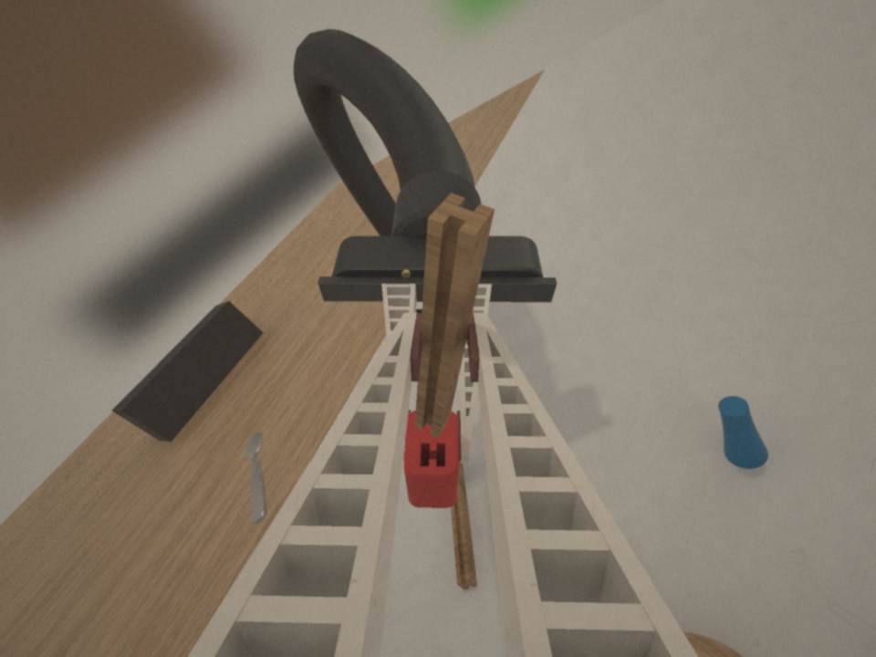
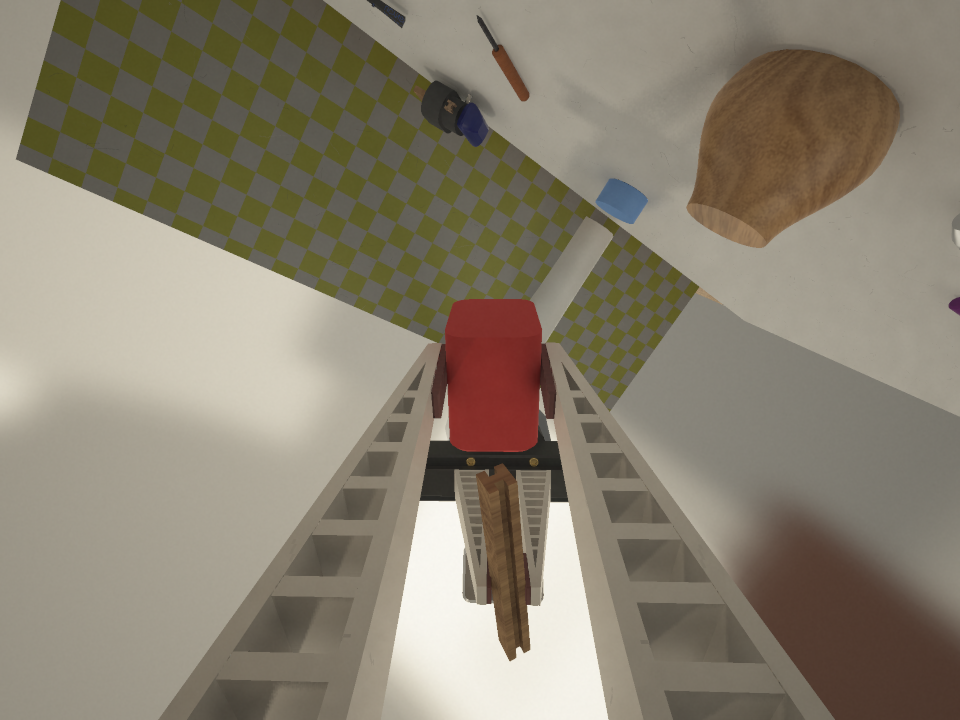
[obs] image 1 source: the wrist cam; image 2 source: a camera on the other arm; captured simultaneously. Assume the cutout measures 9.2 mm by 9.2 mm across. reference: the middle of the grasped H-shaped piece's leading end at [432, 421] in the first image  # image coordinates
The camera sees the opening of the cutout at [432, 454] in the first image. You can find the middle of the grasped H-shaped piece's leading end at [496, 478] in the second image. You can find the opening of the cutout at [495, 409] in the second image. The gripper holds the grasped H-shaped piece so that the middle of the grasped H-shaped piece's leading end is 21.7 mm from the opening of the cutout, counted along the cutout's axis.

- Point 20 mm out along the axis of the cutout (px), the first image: [431, 425]
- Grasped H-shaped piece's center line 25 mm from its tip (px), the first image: [437, 384]
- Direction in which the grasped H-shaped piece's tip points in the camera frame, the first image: [-0.07, 0.62, 0.78]
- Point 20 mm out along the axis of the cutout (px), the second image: [495, 472]
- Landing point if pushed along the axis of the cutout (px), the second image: [496, 410]
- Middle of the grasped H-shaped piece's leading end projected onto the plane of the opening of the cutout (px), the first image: [433, 453]

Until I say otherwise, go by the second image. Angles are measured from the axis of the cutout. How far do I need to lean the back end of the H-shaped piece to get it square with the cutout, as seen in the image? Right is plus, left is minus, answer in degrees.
-5°

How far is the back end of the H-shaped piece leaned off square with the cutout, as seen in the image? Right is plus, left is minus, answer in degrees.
5°

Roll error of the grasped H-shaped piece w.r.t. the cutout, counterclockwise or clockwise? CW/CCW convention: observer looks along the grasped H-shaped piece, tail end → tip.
Clockwise

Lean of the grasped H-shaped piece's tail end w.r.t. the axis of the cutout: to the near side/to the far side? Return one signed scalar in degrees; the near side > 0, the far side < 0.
-7

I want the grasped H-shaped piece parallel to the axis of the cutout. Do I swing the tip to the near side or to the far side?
Far side

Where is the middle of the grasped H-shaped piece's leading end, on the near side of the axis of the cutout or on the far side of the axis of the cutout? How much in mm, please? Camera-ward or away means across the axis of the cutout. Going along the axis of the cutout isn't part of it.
Near side, 0.3 mm

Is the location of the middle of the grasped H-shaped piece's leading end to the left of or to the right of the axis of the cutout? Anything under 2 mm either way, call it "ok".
ok

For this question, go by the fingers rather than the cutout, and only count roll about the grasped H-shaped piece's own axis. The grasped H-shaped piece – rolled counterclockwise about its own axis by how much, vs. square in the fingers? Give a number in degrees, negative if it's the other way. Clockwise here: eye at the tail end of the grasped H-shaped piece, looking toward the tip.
-27
